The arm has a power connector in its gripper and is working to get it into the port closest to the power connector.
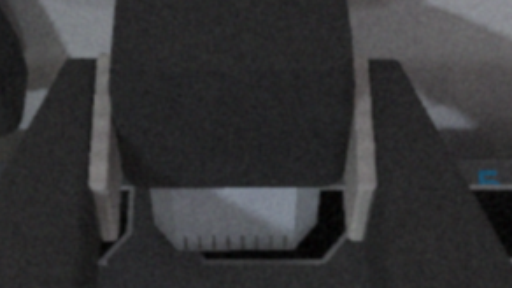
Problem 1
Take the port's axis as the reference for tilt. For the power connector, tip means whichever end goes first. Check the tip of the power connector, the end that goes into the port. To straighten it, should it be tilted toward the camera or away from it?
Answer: Away from it
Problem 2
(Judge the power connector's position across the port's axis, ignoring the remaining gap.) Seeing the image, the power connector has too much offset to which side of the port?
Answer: The left
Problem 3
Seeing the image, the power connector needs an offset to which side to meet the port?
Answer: The right
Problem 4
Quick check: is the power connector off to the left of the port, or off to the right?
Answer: It's off to the left.
